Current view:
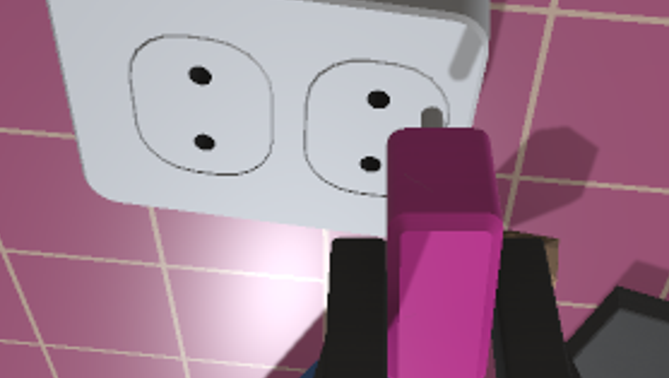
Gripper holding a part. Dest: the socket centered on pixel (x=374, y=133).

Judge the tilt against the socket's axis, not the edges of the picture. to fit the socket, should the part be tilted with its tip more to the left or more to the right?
right

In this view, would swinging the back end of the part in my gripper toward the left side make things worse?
No

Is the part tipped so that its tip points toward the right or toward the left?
Its tip points toward the left.

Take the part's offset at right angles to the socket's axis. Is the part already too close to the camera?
Yes

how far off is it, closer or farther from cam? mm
closer, 7.8 mm

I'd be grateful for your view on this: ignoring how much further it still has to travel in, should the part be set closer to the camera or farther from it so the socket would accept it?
farther

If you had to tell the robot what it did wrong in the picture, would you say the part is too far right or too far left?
I'd say it's too far right.

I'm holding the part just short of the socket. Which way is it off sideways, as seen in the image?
Right.

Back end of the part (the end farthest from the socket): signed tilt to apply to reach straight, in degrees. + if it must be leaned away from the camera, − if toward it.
7°

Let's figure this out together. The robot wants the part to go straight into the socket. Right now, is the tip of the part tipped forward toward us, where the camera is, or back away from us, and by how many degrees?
Back away from us, 7 degrees.

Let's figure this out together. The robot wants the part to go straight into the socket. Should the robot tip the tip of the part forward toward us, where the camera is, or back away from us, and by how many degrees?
Forward toward us, 7 degrees.

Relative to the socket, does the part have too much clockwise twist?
No.

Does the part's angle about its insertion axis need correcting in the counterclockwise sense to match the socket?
No.

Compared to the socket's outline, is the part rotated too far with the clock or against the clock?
against
